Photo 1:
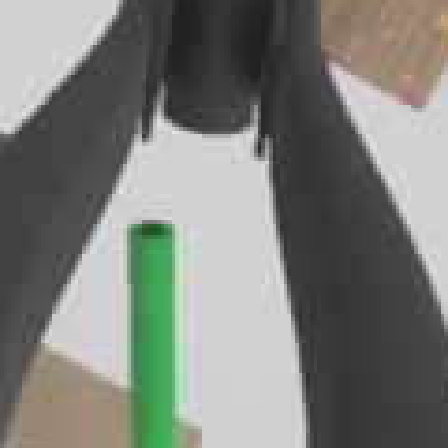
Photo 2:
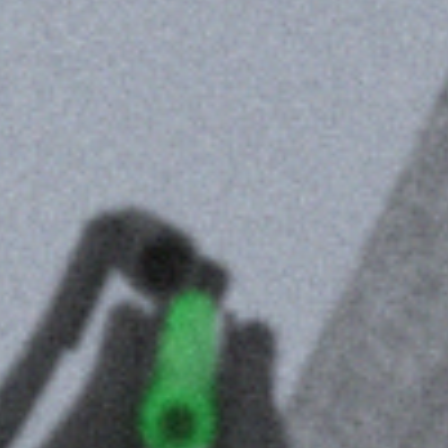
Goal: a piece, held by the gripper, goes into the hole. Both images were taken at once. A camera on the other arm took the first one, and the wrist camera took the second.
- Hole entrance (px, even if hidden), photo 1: (206, 117)
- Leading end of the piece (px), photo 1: (151, 230)
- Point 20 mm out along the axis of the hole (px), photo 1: (186, 256)
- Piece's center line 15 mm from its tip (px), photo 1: (152, 337)
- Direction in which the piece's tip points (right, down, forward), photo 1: [0.00, -0.97, -0.23]
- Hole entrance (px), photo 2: (163, 264)
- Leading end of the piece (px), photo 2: (193, 315)
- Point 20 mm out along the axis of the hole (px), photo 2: (179, 277)
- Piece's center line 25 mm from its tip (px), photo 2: (190, 335)
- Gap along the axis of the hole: 15 mm
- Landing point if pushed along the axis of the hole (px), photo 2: (181, 303)
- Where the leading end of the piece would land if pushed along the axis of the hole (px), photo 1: (165, 125)
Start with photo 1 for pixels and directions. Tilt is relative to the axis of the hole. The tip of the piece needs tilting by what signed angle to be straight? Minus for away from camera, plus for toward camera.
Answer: +3°
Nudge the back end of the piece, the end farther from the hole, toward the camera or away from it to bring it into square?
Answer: Away from it
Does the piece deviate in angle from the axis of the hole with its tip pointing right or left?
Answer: Left
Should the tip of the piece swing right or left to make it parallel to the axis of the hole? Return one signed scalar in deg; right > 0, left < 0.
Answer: 8
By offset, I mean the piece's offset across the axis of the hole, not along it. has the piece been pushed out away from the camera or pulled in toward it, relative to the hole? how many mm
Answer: pulled in toward the camera, 4 mm
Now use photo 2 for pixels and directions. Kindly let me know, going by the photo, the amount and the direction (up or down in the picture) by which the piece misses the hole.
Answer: Down, 6 mm
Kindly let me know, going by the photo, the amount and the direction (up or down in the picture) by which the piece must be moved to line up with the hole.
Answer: Up, 6 mm
